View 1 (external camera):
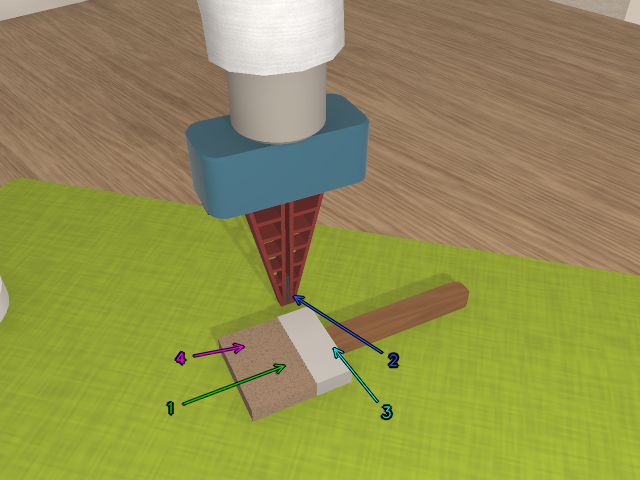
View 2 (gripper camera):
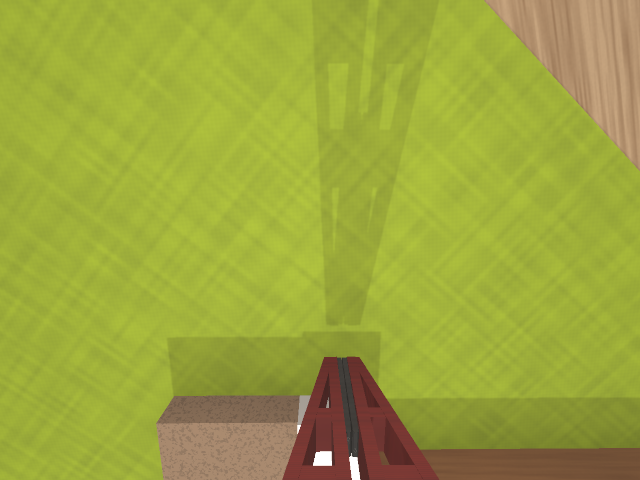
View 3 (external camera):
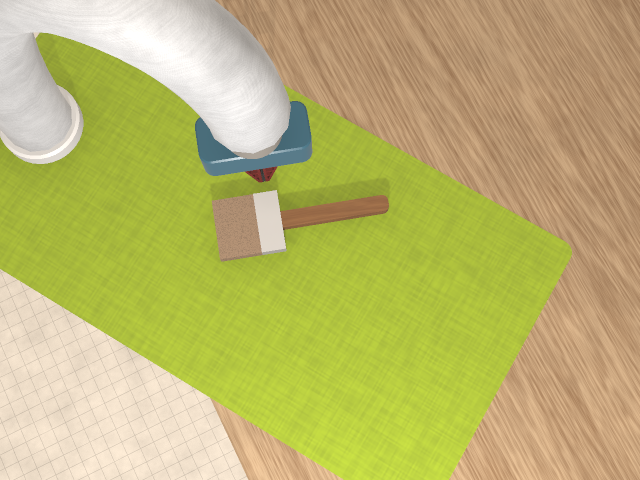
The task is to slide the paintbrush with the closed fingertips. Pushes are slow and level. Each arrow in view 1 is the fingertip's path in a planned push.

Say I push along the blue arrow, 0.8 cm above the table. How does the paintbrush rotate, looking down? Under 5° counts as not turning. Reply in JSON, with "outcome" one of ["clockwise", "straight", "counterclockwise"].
{"outcome": "counterclockwise"}
